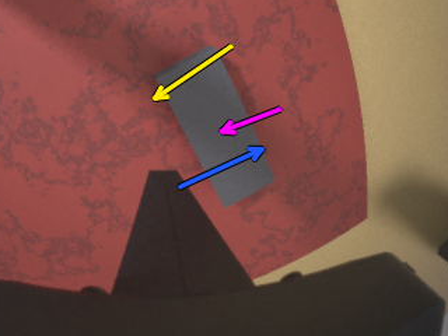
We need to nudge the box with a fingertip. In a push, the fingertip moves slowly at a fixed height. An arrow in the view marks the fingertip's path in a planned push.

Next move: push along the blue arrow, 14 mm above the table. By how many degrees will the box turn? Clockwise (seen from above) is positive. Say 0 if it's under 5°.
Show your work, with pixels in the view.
The push goes from [180, 186] to [261, 149].
In the view, it goes mostly right.
The center of mass is at [218, 130].
The push's line passes below the center of mass.
Pushing right, below the center of mass, turns it counterclockwise.
Answer: -43
